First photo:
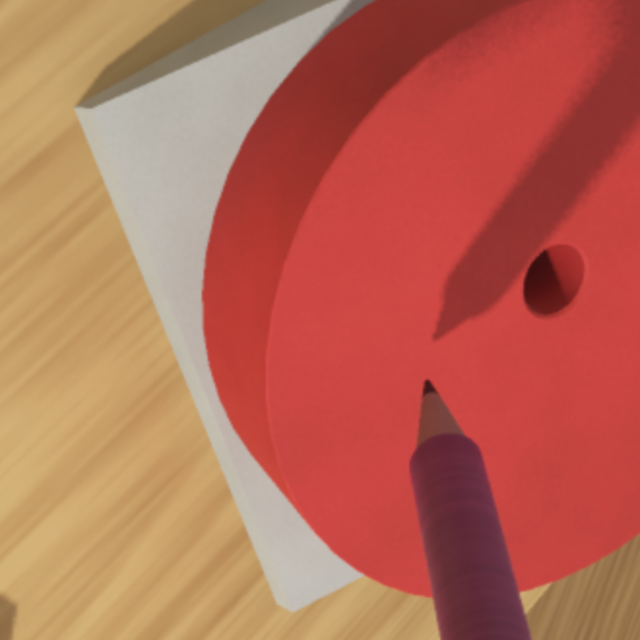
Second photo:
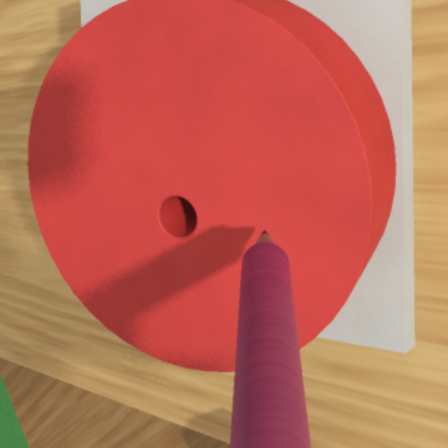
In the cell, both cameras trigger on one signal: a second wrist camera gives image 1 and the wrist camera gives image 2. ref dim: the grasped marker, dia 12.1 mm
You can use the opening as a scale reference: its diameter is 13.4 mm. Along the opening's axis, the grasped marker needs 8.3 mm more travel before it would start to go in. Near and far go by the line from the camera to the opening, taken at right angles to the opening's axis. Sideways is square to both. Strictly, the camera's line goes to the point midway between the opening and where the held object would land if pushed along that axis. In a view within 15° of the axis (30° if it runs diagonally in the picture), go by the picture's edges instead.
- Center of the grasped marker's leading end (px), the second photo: (264, 232)
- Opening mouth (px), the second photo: (177, 217)
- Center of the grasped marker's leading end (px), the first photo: (427, 382)

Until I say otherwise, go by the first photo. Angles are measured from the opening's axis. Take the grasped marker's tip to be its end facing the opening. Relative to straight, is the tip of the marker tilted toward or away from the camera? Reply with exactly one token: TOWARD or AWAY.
AWAY

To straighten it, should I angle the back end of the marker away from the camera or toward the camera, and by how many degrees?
Away from the camera, 12 degrees
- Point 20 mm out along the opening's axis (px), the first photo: (619, 315)

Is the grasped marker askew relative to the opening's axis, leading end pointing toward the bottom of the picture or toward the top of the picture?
Up

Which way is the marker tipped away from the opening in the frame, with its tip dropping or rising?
rising
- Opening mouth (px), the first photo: (555, 280)
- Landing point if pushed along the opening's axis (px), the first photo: (406, 366)
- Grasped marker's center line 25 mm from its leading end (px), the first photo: (445, 464)
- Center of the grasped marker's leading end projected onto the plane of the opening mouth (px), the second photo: (274, 222)

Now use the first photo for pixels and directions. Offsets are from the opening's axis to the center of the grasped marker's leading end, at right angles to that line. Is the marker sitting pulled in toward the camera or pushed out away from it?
Pulled in toward the camera, 18.6 mm.

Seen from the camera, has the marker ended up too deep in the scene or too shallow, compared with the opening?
Too shallow
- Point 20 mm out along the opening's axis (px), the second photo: (144, 240)
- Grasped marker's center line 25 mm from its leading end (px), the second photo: (265, 265)

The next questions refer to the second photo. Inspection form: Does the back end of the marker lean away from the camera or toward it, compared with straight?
The back end leans 18° toward the camera.
